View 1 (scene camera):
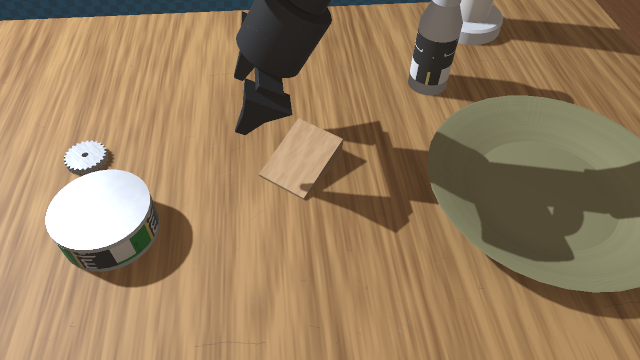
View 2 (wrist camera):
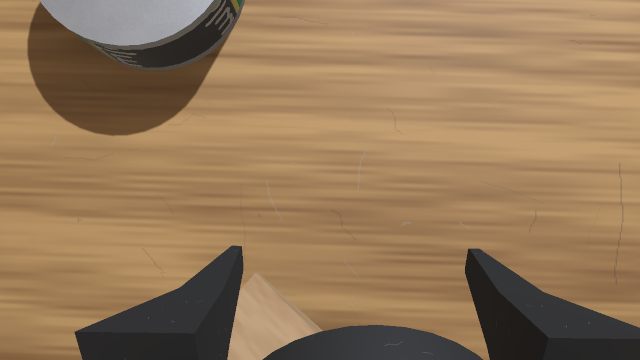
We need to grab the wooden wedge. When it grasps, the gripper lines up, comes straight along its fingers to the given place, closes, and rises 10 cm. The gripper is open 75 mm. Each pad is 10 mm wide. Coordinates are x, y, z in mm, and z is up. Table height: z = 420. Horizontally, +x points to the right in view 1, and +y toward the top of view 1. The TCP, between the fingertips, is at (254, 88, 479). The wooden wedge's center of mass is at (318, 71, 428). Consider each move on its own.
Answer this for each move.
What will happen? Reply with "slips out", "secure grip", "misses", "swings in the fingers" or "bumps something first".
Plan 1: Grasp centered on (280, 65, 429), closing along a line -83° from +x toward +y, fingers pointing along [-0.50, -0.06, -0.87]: slips out
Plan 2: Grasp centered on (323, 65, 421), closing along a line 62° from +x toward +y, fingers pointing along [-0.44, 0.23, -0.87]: bumps something first
